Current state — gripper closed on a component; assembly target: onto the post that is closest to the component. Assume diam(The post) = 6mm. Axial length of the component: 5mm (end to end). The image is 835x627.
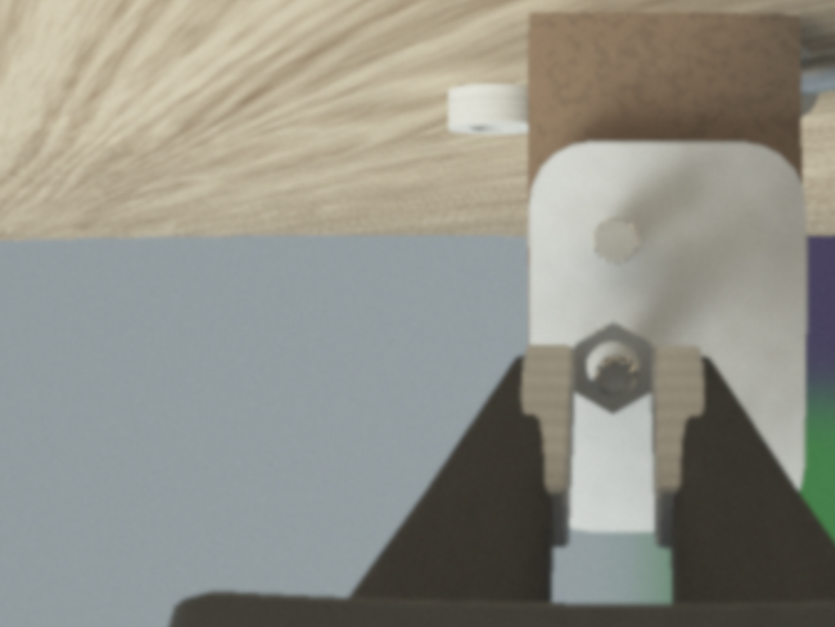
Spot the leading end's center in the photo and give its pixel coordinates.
[613, 365]
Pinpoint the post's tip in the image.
[615, 385]
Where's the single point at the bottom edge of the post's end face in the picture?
[615, 408]
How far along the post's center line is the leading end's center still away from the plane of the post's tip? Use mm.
Unclear when looking along the axis: probably 0 to 10 mm. A side view would settle it.
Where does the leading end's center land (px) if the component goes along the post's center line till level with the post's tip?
[613, 364]
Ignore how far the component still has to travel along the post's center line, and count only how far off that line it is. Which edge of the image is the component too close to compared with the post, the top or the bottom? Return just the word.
top
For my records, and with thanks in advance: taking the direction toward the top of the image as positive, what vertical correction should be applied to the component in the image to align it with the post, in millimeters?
-2.7 mm
